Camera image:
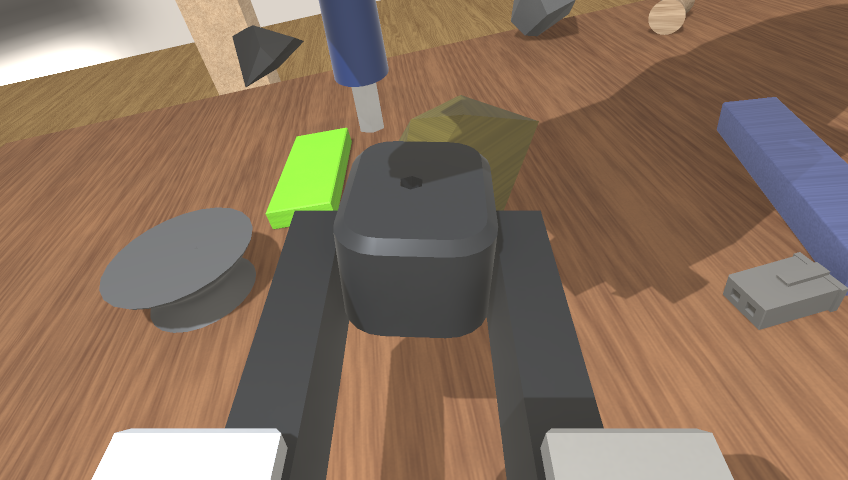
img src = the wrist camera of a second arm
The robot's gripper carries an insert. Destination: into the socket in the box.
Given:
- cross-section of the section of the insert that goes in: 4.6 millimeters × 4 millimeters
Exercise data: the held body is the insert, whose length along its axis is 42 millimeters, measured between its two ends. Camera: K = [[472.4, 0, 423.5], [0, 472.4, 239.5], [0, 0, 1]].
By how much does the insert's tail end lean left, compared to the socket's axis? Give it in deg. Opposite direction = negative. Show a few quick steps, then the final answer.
Tip at (372, 127)
10 mm back along its center line: (360, 68)
If it were straight, that would be at (368, 68)
The difference has a component of 7.5 px left
At about 6.36 px/mm, that's 7.5 / 6.36 = 1.2 mm
Its tail end leans asin(1.2 / 10) = 7° that way, so its tip points right
Answer: 7

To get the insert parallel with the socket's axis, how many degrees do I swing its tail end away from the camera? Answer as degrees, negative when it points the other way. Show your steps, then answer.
Tip at (372, 127)
10 mm back along its center line: (360, 68)
If it were straight, that would be at (368, 68)
The difference has a component of 0.9 px away from the camera
At about 2.19 px/mm, that's 0.9 / 2.19 = 0.4 mm
Its tail end leans asin(0.4 / 10) = 2° that way, so its tip points toward the camera
Answer: -2

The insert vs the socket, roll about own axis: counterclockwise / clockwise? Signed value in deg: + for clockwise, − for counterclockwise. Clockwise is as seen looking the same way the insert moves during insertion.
-10

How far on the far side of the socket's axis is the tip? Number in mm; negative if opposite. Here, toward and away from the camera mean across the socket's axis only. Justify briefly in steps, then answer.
Tip at (372, 127), socket at (411, 182)
Gap along the axis ≈ 12.0 mm
Pushed straight in, it lands at (376, 187)
Its miss has a component of 3.3 px toward the camera
Scale that way ≈ 2.85 px/mm
Offset = 3.3 / 2.85 = 1.2 mm
Answer: -1.2
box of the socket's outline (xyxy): [399, 176, 422, 189]
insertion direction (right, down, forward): [0.00, 0.78, 0.63]
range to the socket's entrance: 9.0 cm
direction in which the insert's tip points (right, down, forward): [0.12, 0.79, 0.60]
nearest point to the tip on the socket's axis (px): (410, 123)
